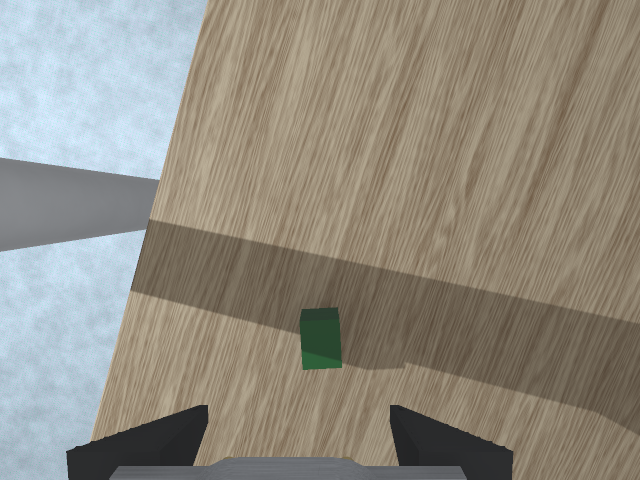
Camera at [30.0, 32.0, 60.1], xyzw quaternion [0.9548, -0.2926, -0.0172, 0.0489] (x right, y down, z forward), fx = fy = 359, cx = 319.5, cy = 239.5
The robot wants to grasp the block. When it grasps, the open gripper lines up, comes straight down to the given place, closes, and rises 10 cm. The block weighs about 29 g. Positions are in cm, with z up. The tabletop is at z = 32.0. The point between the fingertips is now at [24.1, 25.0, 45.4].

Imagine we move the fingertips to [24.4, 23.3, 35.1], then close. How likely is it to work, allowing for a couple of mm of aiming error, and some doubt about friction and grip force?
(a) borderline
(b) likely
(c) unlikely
a

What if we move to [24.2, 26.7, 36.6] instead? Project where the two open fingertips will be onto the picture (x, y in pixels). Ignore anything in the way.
[234, 316] and [351, 316]

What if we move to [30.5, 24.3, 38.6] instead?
[334, 302] and [463, 302]
